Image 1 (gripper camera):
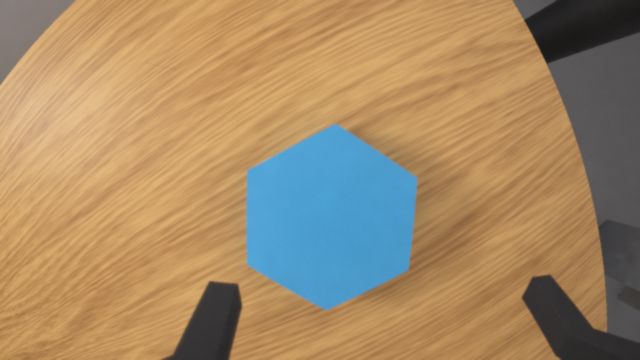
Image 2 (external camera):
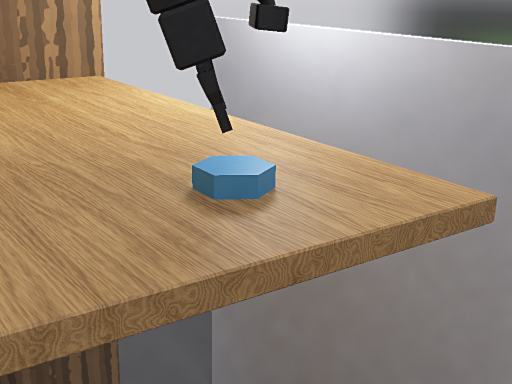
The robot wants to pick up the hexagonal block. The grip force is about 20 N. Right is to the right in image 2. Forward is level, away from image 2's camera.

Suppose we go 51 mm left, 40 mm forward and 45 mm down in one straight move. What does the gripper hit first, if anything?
Nothing
